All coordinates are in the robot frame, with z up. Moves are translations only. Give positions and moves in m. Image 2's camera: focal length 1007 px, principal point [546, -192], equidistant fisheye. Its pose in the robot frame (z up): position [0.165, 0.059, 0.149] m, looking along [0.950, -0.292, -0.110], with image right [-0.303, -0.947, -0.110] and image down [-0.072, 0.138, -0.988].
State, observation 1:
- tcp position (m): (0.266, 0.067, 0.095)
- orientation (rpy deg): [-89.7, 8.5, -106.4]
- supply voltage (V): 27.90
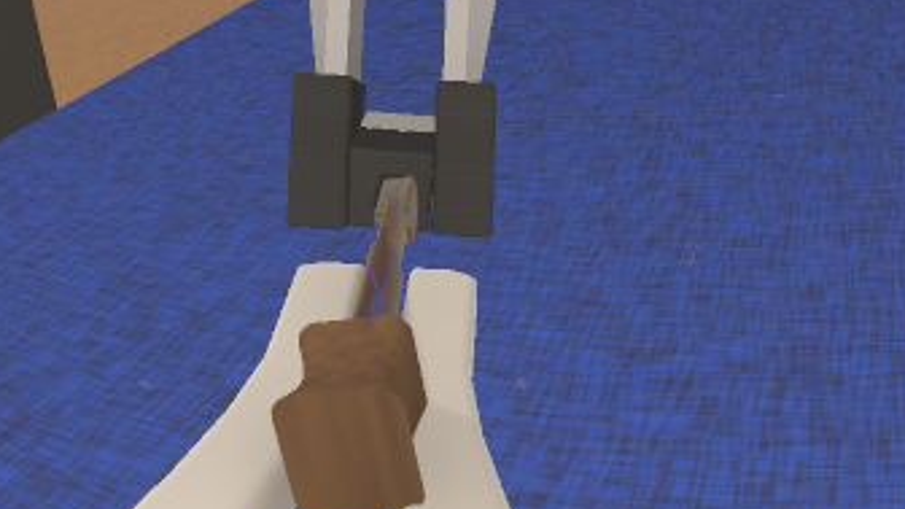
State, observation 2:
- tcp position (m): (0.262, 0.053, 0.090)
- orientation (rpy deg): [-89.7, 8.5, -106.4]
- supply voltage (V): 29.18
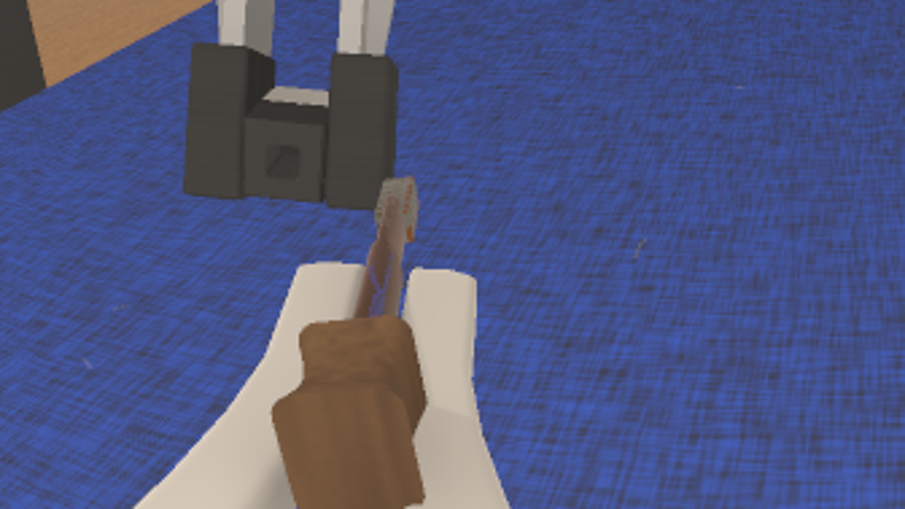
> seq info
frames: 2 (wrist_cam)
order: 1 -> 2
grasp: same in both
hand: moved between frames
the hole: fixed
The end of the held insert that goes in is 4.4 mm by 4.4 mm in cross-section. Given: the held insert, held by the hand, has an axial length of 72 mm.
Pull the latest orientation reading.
[-89.7, 8.5, -106.4]
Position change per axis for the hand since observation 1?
(-0.004, -0.014, -0.005)
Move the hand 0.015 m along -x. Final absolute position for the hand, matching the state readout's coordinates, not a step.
(0.247, 0.053, 0.090)
